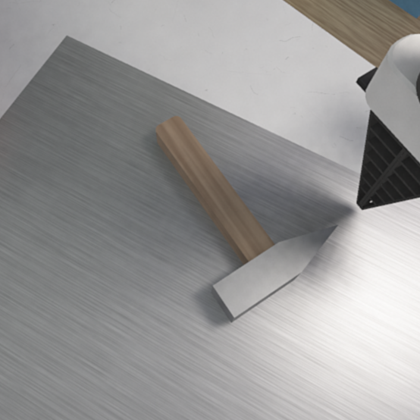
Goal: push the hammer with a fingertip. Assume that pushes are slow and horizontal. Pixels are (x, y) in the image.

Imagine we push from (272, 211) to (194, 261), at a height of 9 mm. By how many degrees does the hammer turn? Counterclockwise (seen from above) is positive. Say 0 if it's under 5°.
59
